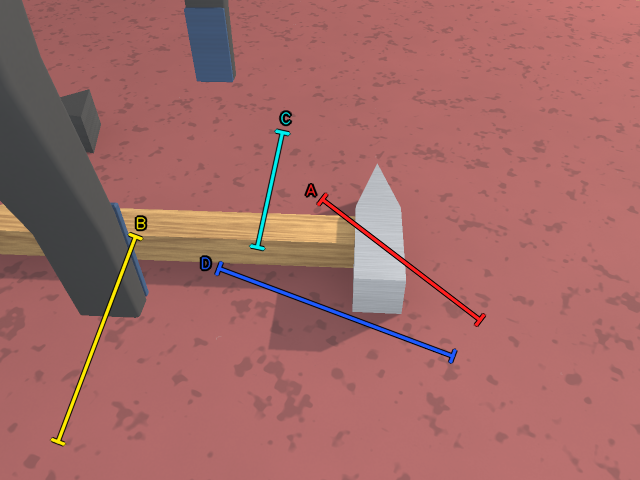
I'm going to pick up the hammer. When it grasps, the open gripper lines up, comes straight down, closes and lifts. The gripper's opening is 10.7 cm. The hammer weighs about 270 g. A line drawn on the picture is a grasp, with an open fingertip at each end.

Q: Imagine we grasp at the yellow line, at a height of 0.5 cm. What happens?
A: A finger hits the hammer on the way in.
